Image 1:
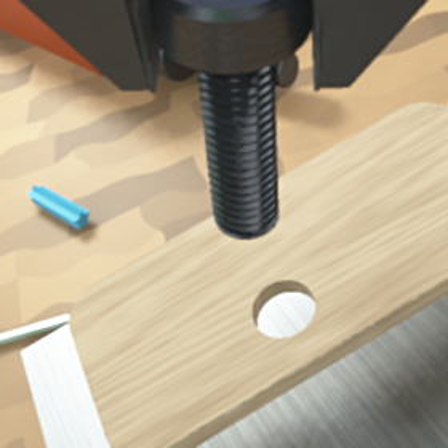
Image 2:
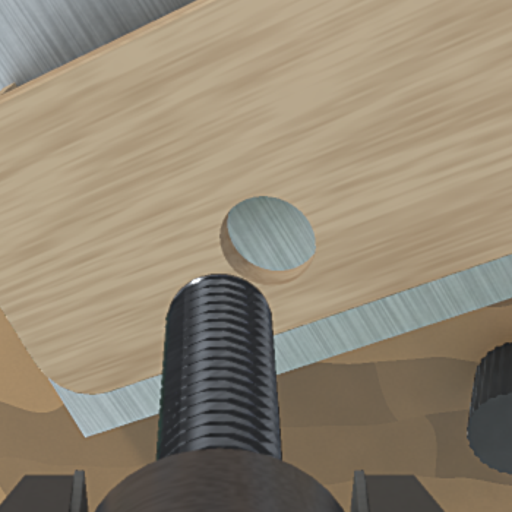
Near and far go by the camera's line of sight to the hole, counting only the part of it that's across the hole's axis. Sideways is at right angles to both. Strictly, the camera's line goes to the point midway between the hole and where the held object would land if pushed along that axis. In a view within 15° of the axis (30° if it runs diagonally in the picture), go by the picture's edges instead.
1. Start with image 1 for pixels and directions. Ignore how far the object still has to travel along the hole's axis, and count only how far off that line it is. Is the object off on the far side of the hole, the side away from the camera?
Yes

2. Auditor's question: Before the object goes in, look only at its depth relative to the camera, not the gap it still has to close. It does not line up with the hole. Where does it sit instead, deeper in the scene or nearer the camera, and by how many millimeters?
Deeper in the scene, 3 mm

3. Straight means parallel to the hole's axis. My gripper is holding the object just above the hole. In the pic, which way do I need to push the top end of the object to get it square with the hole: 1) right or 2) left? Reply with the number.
2

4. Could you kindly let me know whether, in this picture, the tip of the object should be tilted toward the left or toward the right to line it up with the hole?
The tip should be tilted toward the right.

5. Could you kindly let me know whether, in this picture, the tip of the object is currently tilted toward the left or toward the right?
The tip is tilted toward the left.

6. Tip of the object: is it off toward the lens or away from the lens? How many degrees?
Away from the lens, 4°

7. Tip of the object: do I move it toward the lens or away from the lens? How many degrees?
Toward the lens, 4°

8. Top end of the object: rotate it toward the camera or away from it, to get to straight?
Away
